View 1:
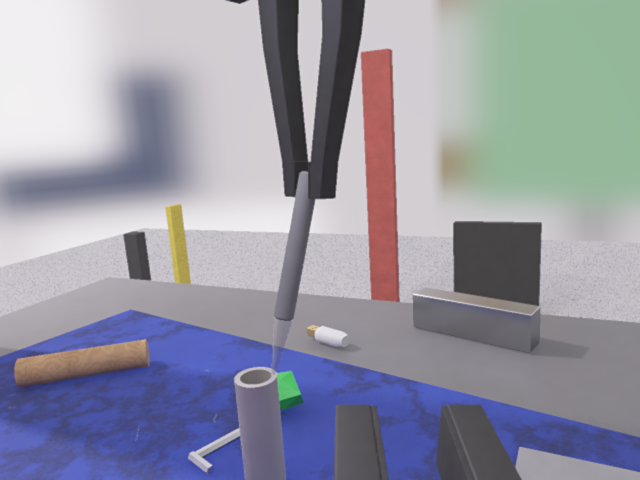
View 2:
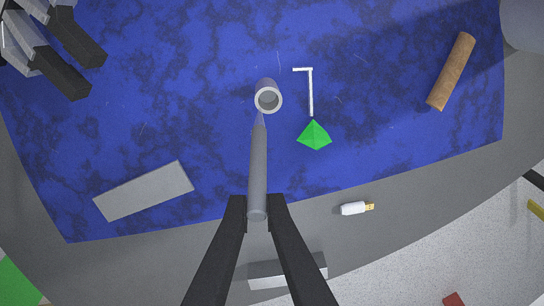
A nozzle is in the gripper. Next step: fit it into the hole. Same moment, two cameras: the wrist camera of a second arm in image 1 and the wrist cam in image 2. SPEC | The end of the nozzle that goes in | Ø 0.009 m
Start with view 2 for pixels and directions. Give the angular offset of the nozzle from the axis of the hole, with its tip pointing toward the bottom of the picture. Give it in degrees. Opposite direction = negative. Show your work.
Tip at [259, 108]
50 mm back along its center line: [258, 151]
If it were straight, that would be at [260, 128]
The difference has a component of 23.6 px toward the bottom of the picture
At about 1.59 px/mm, that's 23.6 / 1.59 = 14.8 mm
Its rear end leans asin(14.8 / 50) = 17° that way, so its tip points toward the top of the picture
=> -17

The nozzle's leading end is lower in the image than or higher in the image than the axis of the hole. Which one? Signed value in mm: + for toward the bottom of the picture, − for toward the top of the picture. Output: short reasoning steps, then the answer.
Tip at [259, 108], hole at [268, 100]
Gap along the axis ≈ 1.4 mm
Pushed straight in, it lands at [259, 108]
Its miss has a component of 7.6 px toward the bottom of the picture
Scale that way ≈ 1.29 px/mm
Offset = 7.6 / 1.29 = 5.9 mm
=> 5.9

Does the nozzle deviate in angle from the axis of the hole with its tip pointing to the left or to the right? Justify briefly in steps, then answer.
Tip at [259, 108]
50 mm back along its center line: [258, 151]
If it were straight, that would be at [260, 128]
The difference has a component of 2.3 px to the left
At about 1.7 px/mm, that's 2.3 / 1.7 = 1.4 mm
Its rear end leans asin(1.4 / 50) = 2° that way, so its tip points to the right
=> Right

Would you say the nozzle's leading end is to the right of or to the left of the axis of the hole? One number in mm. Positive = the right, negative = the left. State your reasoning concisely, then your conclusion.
Tip at [259, 108], hole at [268, 100]
Gap along the axis ≈ 1.4 mm
Pushed straight in, it lands at [259, 108]
Its miss has a component of 8.6 px to the left
Scale that way ≈ 1.33 px/mm
Offset = 8.6 / 1.33 = 6.5 mm
=> -6.5

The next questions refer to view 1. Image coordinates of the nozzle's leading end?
[273, 374]

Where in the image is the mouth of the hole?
[255, 376]

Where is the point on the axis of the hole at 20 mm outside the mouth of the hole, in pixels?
[252, 338]

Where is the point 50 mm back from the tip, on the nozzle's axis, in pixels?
[291, 273]

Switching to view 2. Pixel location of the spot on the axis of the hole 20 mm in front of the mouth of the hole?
[269, 106]

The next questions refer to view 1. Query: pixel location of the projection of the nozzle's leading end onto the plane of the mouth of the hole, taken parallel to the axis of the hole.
[273, 376]
